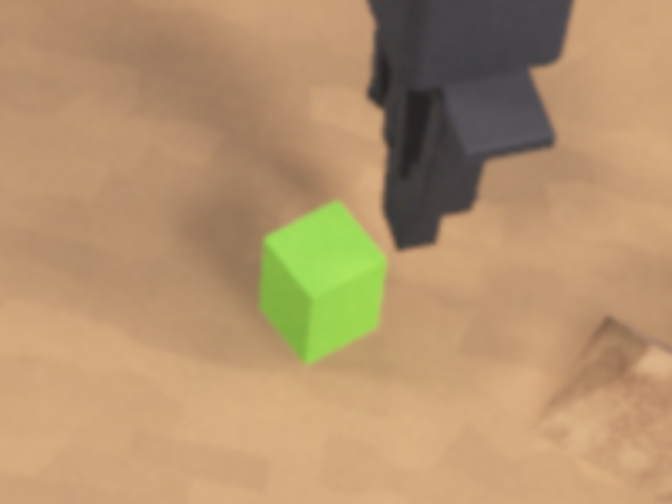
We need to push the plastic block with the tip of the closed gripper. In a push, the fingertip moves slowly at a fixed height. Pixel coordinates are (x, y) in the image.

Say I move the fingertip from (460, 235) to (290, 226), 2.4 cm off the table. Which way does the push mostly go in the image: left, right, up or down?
left

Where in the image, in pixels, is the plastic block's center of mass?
(321, 283)

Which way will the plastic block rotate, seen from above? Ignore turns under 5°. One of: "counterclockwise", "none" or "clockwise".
counterclockwise
